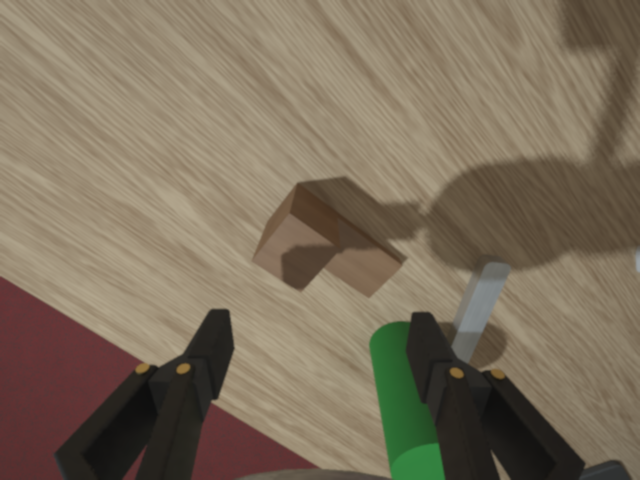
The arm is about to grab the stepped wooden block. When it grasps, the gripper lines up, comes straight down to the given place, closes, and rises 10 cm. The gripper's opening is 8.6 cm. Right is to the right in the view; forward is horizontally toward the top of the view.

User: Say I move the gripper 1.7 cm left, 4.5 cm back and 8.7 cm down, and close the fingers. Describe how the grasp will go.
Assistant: The fingers miss it, and close on air.
